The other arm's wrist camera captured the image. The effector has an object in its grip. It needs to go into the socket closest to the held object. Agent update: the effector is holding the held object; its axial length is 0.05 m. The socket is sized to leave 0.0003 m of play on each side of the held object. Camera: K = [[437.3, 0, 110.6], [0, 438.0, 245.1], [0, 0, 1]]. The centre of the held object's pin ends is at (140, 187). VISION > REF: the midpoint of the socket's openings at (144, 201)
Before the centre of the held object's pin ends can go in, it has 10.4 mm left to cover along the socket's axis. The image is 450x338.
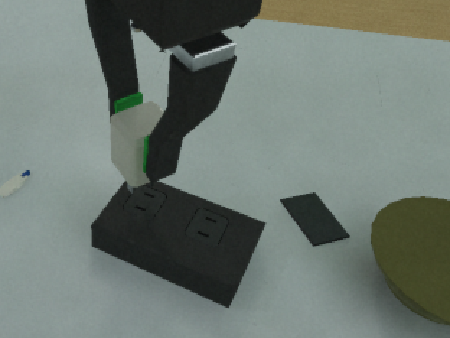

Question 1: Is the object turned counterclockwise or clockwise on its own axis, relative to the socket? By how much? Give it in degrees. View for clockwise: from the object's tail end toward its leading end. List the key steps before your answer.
Across its leading end, its midline runs from (130, 191) to (150, 183)
Matched to the socket, that would run from (135, 195) to (145, 179)
So it's rolled about 34° clockwise
Final answer: Clockwise, 34°
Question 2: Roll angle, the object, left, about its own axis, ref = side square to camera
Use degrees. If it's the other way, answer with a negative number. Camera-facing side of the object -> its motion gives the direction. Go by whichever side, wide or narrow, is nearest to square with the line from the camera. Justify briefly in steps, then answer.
Across its leading end, its midline runs from (130, 191) to (150, 183)
Square to the camera, that would run from (128, 186) to (152, 187)
So it's rolled about 32° right
Final answer: -32
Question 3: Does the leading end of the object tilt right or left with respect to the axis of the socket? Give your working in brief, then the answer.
Leading end at (140, 187)
50 mm back along its center line: (144, 119)
If it were straight, that would be at (148, 115)
The difference has a component of 3.3 px left
At about 1.99 px/mm, that's 3.3 / 1.99 = 1.7 mm
Its tail end leans asin(1.7 / 50) = 2° that way, so its leading end points right
Final answer: Right
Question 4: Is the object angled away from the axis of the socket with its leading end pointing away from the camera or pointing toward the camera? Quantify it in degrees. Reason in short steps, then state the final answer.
If it were straight, the object would be seen about 46° from end-on
It's seen about 42° from end-on
Its tail end leans 46 - 42 = 4° toward the camera, so its leading end points away from the camera
Final answer: Away, 4°
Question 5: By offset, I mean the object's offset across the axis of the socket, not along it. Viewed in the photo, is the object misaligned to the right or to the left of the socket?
Left
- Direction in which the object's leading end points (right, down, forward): [0.02, 0.56, 0.83]
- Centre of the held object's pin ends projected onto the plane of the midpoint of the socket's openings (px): (139, 199)
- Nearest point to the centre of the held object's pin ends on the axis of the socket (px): (146, 189)
